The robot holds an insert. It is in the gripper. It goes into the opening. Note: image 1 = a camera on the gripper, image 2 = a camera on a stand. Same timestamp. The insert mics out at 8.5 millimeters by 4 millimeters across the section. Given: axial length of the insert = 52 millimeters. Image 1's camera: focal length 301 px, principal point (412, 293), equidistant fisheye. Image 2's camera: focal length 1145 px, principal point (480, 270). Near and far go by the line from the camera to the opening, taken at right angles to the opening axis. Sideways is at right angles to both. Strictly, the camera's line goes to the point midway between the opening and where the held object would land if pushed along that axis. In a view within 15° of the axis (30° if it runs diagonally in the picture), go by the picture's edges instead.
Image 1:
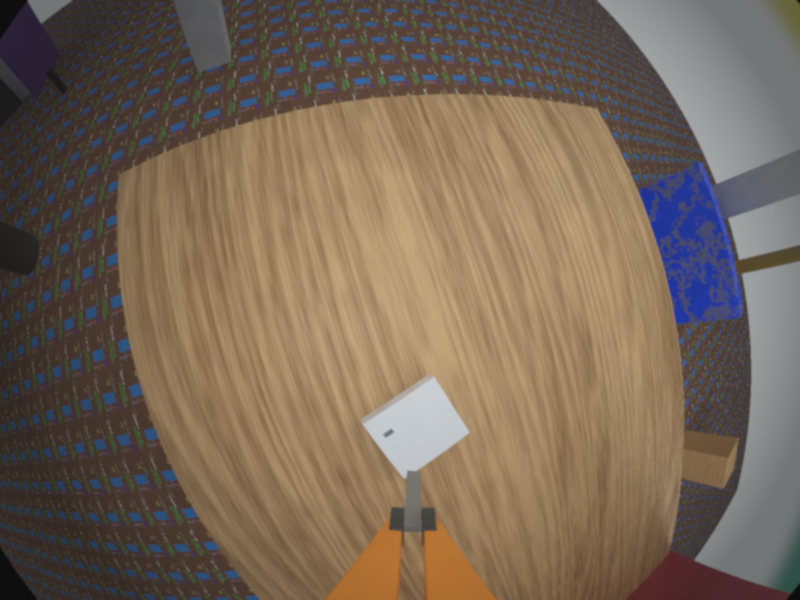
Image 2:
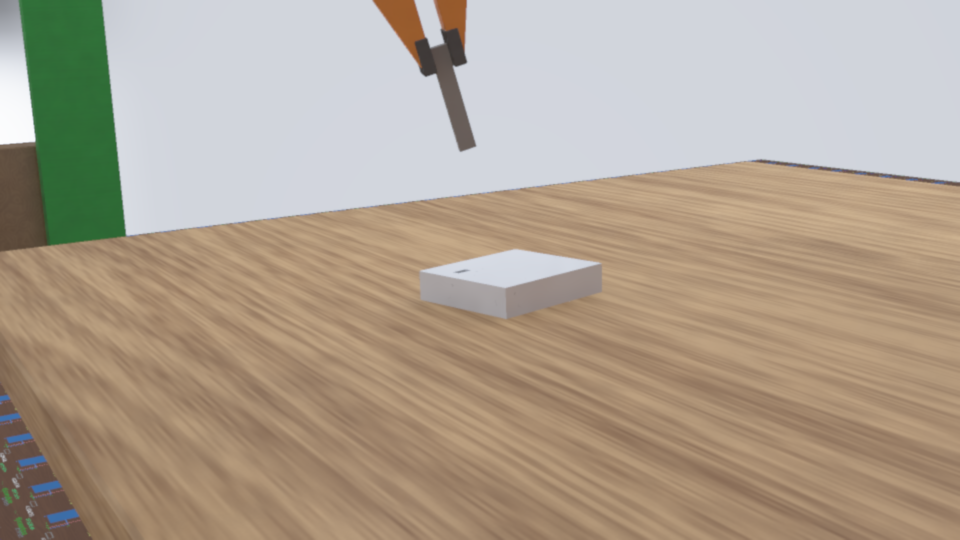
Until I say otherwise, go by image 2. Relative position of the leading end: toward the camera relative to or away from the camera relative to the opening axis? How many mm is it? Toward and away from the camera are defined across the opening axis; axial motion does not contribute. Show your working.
Image 2: leading end at (467, 148), opening at (462, 271)
Image 1: leading end at (413, 473), opening at (388, 433)
Let g be the gap along the axis, d the offset away from image 2's camera, and s the offset to the right in image 2
s ≈ 5.3 mm
In image 2 it looks 60.3 mm out along the axis: 0.98 g + 0.21 d = 60.3
In image 1 it looks 30.5 mm out along the axis: 0.37 g - 0.74 d + 0.57 s = 30.5
Solving: g = 62.8 mm, d = -5.8 mm
Answer: Toward, 5.8 mm
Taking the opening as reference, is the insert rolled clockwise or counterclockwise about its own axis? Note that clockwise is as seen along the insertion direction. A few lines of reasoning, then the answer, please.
Across its leading end, its midline runs from (459, 151) to (475, 145)
Matched to the opening, that would run from (461, 151) to (473, 145)
So it's rolled about 32° clockwise
Answer: Clockwise
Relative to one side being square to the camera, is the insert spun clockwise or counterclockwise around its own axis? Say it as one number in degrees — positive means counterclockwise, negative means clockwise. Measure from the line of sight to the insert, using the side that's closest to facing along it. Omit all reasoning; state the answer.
8
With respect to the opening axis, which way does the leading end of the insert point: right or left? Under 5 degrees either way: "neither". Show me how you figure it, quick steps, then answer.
Leading end at (467, 148)
50 mm back along its center line: (438, 50)
If it were straight, that would be at (463, 44)
The difference has a component of 25.0 px left
At about 2.09 px/mm, that's 25.0 / 2.09 = 12.0 mm
Its tail end leans asin(12.0 / 50) = 14° that way, so its leading end points right
Answer: Right
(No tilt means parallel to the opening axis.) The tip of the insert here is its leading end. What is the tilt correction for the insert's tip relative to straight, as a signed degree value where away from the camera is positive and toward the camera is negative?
-10°
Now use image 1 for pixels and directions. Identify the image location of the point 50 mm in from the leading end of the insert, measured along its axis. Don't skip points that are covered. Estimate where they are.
(412, 526)
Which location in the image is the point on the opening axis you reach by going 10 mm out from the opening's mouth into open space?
(390, 437)
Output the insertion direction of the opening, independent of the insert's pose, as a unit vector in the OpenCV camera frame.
[-0.26, 0.13, 0.96]
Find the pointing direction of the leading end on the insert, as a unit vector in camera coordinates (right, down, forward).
[0.01, 0.01, 1.00]
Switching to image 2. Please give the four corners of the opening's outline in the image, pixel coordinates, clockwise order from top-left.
(452, 272), (465, 269), (471, 270), (458, 273)
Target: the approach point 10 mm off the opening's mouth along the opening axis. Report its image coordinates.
(461, 252)
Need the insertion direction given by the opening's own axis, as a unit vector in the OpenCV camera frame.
[0.04, 0.98, 0.21]
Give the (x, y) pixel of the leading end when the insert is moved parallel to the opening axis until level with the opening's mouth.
(472, 273)
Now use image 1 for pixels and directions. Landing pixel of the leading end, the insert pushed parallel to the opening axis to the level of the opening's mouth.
(393, 440)
